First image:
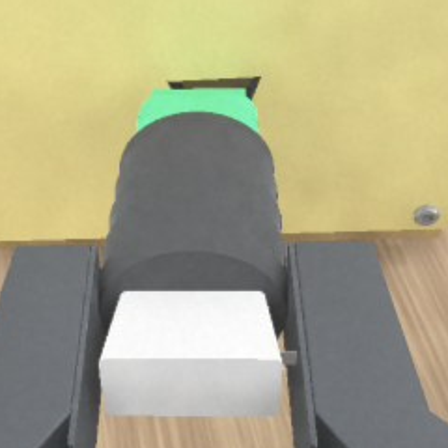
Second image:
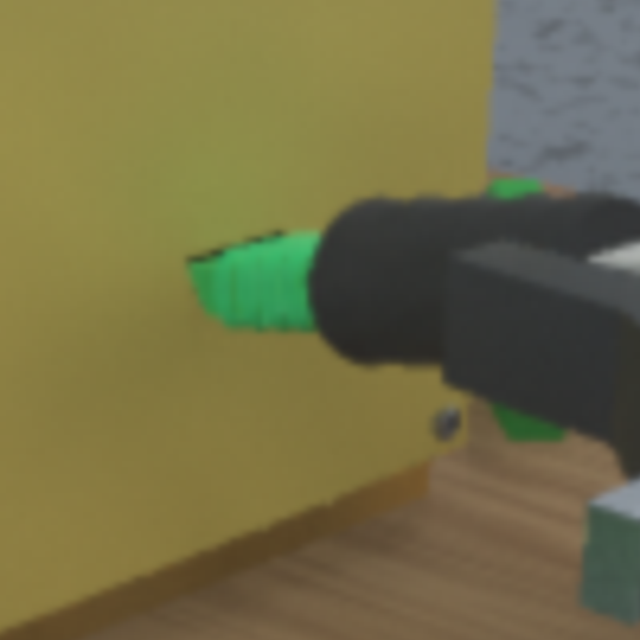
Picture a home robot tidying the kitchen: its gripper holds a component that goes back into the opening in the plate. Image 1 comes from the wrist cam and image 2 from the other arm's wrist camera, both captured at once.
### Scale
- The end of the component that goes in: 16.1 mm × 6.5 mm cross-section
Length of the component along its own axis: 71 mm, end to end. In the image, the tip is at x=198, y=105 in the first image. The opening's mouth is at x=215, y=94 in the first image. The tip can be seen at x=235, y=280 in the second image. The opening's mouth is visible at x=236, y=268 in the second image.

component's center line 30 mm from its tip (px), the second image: x=416, y=281
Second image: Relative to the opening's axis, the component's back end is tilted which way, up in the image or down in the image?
up
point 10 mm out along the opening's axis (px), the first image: x=213, y=133
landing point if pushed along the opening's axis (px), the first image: x=198, y=94
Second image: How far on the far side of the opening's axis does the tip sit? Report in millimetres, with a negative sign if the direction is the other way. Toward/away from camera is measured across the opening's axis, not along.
-2.5
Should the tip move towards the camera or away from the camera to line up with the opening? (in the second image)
away
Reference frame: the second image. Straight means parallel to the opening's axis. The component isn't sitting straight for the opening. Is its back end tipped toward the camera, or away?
Toward
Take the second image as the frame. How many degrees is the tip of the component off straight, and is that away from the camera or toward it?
6°, away from the camera
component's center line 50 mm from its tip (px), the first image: x=193, y=271
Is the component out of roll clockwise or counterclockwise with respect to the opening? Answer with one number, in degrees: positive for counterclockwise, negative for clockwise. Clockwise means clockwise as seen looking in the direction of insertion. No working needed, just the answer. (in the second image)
-4
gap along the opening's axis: 3.0 mm
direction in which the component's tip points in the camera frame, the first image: [0.04, -0.56, 0.82]
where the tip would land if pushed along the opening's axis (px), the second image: x=219, y=273
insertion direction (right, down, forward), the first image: [0.06, -0.78, 0.62]
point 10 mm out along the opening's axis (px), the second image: x=291, y=293
